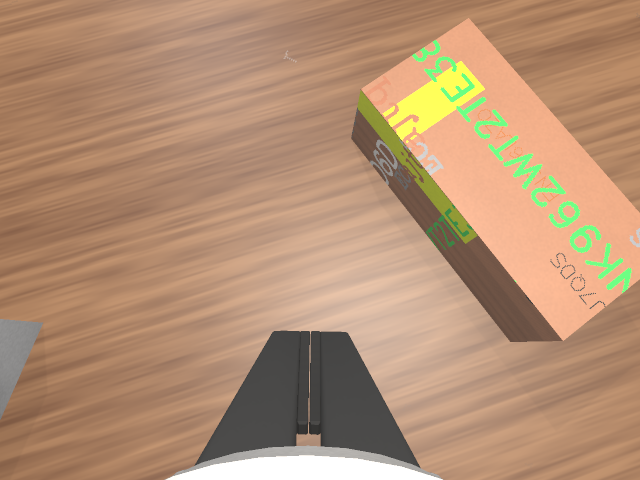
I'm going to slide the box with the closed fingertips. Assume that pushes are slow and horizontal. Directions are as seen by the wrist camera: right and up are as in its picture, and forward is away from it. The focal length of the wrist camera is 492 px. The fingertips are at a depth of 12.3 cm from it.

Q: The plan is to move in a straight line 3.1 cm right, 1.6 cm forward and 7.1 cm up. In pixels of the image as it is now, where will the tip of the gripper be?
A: [421, 73]

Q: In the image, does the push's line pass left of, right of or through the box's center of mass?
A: Left of it

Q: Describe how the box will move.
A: It slides, and turns clockwise by about 35° (seen from above).

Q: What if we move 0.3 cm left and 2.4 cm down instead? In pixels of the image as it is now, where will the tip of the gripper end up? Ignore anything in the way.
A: [300, 430]

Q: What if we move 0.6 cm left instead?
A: [284, 336]

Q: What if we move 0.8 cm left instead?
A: [279, 336]

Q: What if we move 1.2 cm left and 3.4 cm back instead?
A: [238, 372]
